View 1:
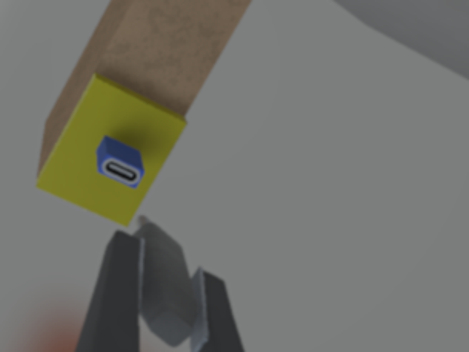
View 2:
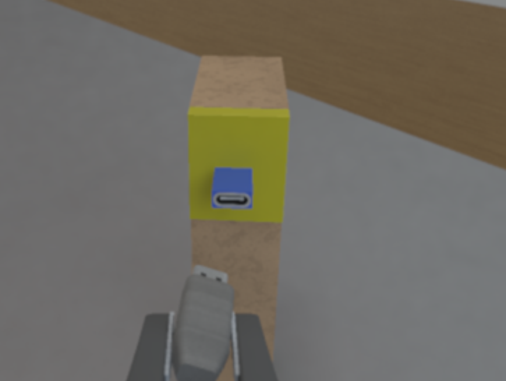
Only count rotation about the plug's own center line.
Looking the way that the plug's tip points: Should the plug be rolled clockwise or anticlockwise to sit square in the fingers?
anticlockwise
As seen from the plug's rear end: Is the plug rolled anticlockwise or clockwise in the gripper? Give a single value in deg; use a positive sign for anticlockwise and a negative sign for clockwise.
-17
